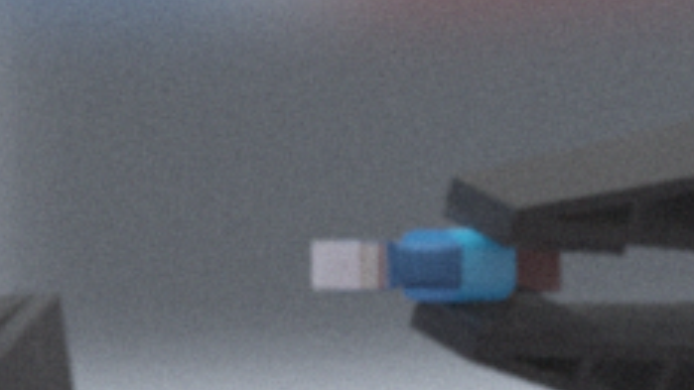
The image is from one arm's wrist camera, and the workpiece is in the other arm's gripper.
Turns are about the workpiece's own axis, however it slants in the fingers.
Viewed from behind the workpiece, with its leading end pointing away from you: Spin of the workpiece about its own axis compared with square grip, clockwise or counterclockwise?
clockwise
